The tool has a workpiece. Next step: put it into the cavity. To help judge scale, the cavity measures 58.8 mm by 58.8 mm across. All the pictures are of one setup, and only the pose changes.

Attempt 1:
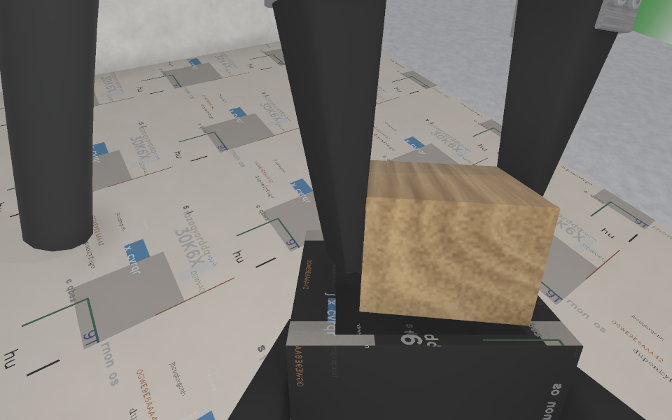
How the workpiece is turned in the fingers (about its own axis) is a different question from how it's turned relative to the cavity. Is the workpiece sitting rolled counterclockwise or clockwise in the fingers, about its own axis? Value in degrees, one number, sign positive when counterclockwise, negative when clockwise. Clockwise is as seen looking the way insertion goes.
-32
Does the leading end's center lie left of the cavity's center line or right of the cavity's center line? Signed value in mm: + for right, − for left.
6
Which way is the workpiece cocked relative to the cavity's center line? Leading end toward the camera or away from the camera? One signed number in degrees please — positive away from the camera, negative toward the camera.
-3
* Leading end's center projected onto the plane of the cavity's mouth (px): x=429, y=281
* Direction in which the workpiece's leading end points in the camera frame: [-0.03, 0.94, 0.34]

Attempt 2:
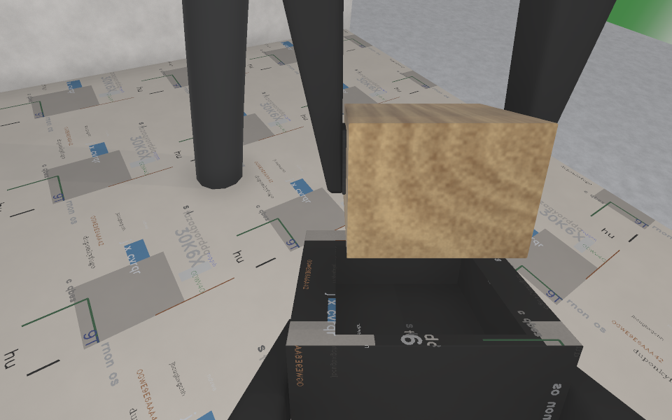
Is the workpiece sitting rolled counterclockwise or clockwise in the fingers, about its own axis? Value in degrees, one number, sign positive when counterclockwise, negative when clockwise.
0
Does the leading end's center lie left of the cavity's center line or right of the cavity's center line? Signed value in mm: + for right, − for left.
0
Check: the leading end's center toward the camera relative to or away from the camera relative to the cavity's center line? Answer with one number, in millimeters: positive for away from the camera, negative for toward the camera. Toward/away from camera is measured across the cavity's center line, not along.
0
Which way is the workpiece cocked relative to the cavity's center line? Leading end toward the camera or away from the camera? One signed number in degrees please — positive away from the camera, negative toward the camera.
0
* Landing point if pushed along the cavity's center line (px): x=412, y=281
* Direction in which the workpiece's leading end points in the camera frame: [0.00, 0.93, 0.38]

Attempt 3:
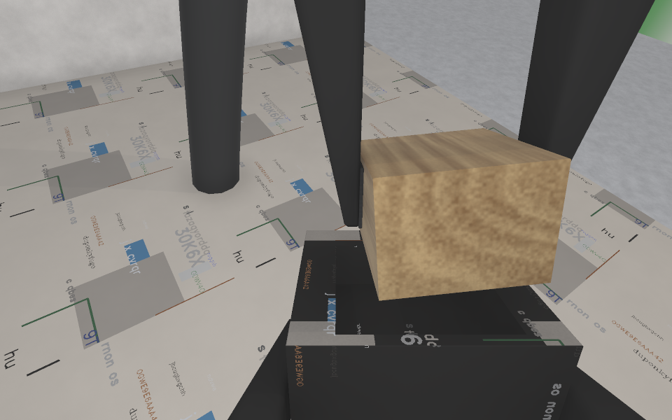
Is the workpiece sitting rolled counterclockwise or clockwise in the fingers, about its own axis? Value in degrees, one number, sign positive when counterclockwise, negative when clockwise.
1
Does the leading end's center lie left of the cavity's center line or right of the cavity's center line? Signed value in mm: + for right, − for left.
8
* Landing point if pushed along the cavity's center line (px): x=433, y=281
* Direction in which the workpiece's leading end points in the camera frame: [0.09, 0.92, 0.38]

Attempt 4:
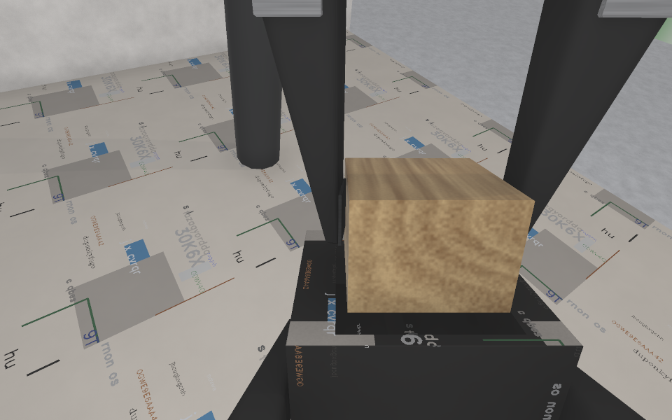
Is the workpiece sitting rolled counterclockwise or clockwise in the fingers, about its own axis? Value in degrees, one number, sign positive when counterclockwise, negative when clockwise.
7
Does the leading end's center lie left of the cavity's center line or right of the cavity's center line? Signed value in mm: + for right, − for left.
0
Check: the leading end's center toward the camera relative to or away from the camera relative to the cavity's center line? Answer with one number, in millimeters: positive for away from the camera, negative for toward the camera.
3
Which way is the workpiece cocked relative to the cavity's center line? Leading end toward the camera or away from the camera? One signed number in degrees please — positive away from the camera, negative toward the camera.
0
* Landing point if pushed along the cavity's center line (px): x=411, y=276
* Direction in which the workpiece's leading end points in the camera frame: [0.00, 0.93, 0.37]

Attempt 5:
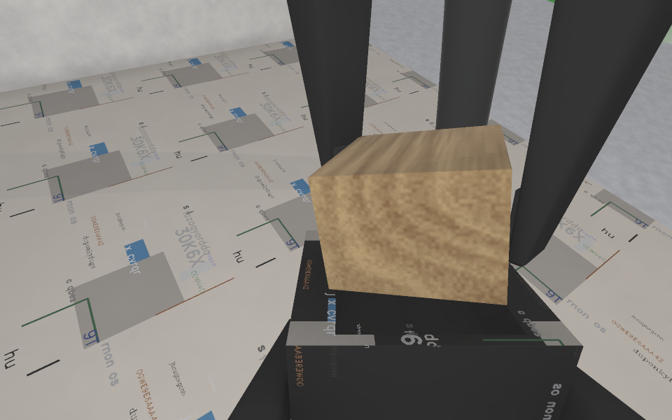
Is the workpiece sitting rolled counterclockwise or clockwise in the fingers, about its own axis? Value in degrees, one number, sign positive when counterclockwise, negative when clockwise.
28
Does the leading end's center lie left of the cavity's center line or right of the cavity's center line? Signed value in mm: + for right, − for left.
2
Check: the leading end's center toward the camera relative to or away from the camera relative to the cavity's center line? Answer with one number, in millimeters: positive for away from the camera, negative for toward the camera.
-3
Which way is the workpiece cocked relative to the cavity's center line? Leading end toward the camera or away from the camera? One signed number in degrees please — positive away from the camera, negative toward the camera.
2
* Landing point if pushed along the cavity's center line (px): x=418, y=286
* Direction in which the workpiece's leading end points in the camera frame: [0.15, 0.91, 0.38]

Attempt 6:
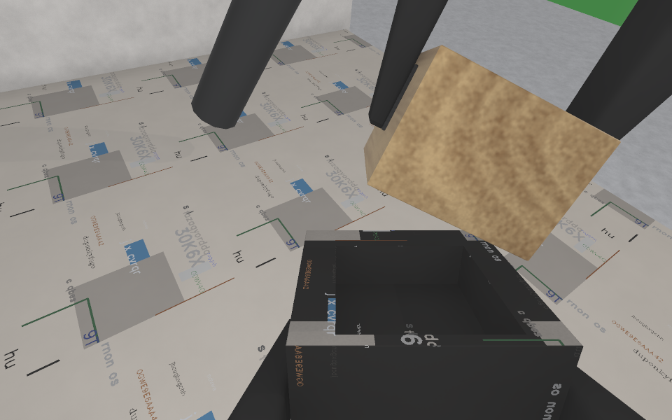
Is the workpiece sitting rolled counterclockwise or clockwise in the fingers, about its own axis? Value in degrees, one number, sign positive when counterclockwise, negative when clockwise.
0
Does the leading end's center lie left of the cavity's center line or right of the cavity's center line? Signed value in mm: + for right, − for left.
4
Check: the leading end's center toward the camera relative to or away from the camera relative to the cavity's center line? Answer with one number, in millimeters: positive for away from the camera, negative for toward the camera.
2
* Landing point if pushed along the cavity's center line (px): x=422, y=279
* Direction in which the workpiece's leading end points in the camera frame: [-0.43, 0.84, 0.34]

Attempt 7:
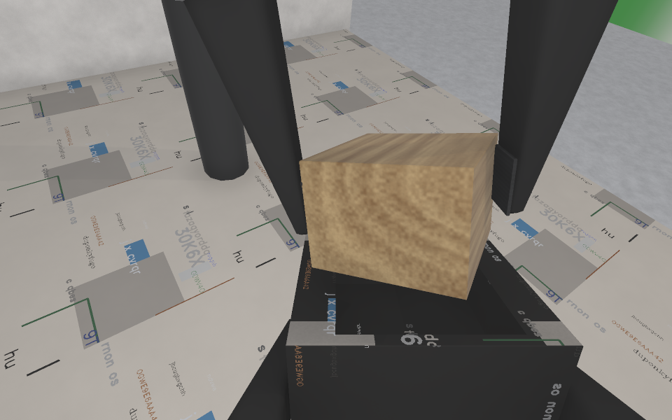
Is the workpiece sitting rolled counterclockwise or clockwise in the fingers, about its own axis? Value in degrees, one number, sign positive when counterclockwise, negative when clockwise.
-28
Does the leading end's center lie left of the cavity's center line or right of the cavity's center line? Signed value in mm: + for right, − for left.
-3
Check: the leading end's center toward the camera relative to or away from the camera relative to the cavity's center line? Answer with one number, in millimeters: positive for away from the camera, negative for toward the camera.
2
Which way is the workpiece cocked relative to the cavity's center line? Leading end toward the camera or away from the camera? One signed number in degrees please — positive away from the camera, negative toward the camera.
-1
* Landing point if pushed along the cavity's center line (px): x=404, y=277
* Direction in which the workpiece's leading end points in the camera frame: [0.08, 0.93, 0.35]

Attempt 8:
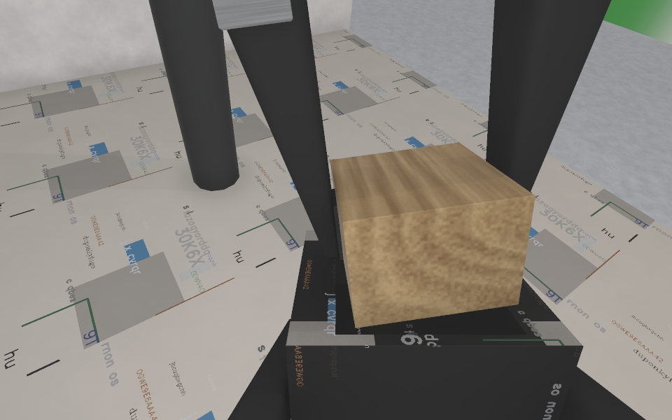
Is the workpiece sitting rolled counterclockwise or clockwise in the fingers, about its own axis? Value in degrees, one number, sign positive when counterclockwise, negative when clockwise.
2
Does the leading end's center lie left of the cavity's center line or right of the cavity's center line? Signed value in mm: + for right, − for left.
0
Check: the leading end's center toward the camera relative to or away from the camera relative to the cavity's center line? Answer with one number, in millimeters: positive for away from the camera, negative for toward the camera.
1
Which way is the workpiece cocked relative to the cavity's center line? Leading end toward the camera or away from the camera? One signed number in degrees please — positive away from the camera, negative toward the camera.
6
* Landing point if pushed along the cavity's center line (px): x=413, y=279
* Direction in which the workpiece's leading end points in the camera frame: [0.11, 0.88, 0.46]
